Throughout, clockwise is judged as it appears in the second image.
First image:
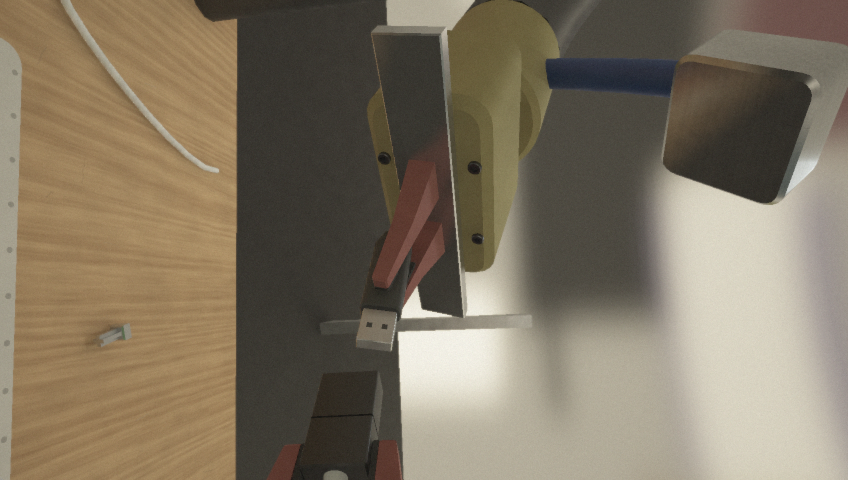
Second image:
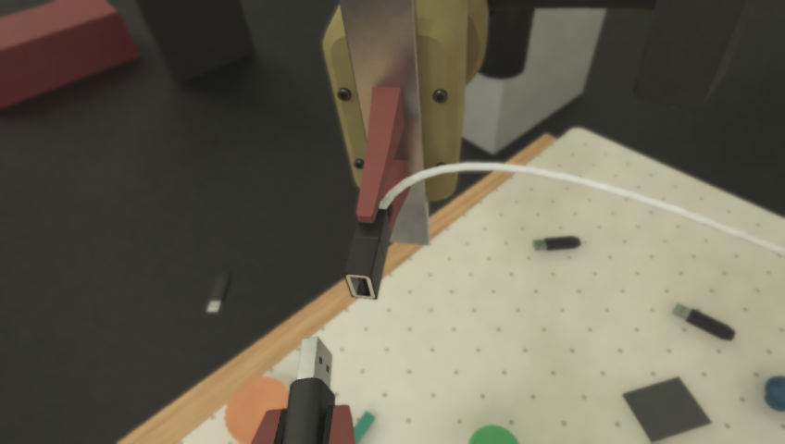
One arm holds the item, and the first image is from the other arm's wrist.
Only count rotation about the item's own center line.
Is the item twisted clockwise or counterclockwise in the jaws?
Counterclockwise
